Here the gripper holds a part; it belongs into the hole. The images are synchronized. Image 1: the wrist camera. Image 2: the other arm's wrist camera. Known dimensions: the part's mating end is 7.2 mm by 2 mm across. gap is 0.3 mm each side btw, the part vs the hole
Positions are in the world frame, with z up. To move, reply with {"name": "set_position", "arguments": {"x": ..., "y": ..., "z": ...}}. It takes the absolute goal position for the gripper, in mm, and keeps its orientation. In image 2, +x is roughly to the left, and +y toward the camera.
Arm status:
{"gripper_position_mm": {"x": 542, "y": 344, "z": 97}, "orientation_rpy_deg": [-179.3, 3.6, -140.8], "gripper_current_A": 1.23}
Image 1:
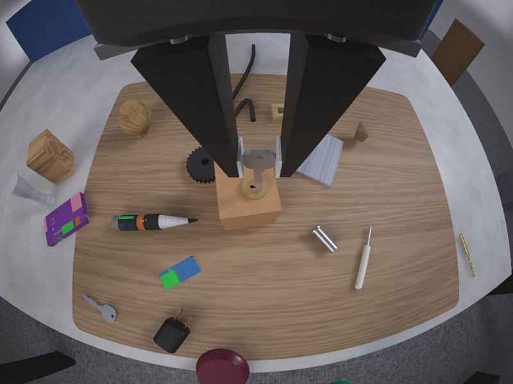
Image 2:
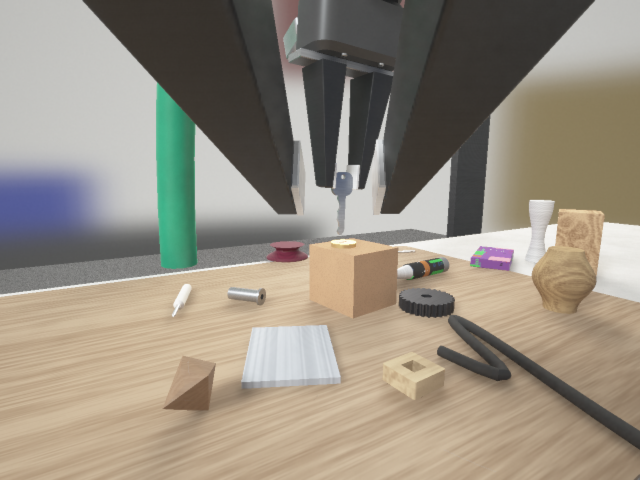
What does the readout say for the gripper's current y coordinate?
344
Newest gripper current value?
1.23 A
